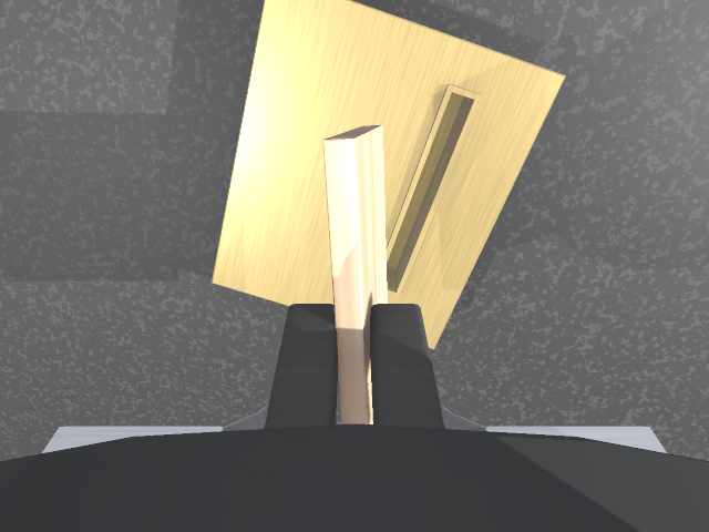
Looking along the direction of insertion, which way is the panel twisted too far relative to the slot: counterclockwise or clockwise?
counterclockwise
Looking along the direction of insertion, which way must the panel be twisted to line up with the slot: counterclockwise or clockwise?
clockwise
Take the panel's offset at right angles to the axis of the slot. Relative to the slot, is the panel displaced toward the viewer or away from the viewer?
Away from the viewer
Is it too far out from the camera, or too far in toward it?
Too far out from the camera, 2.6 mm.
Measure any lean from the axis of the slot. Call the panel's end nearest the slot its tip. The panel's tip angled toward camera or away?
away
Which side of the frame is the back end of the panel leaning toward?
Left
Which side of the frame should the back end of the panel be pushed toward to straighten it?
Right
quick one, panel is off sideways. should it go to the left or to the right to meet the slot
to the right
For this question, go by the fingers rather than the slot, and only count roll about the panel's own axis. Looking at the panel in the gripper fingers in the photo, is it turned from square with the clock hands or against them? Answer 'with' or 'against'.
against
